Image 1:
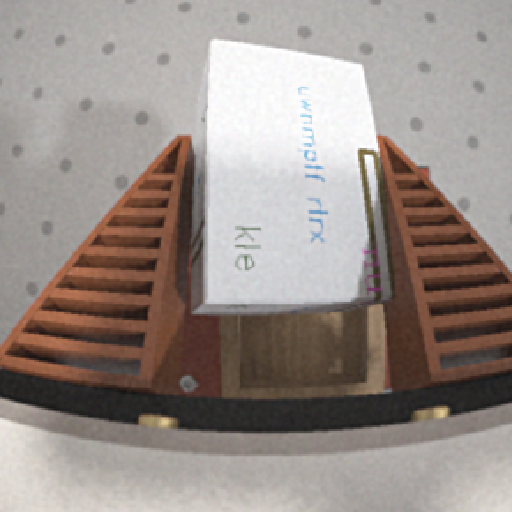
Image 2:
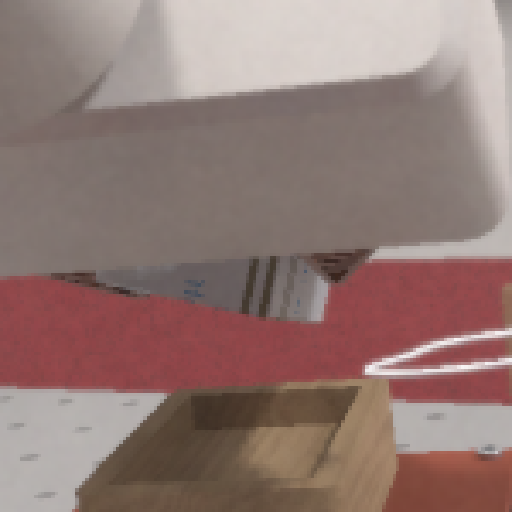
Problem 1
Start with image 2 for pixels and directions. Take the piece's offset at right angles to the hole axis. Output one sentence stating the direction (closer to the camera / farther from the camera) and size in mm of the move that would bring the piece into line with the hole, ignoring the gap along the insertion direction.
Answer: Move it 27.4 mm closer to the camera.

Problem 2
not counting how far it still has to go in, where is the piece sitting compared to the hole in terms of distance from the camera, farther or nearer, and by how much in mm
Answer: farther, 27.4 mm

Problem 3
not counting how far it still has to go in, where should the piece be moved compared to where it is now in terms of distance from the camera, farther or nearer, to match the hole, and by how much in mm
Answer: nearer, 27.4 mm

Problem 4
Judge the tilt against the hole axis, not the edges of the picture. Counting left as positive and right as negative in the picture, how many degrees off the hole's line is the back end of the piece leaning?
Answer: -19°

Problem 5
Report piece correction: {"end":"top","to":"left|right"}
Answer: {"end":"top","to":"left"}

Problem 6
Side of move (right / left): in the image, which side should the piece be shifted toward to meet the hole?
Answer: Right

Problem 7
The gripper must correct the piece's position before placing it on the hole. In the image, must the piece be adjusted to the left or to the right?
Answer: To the right

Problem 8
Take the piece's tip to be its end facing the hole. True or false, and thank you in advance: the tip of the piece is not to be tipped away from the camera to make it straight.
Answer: False
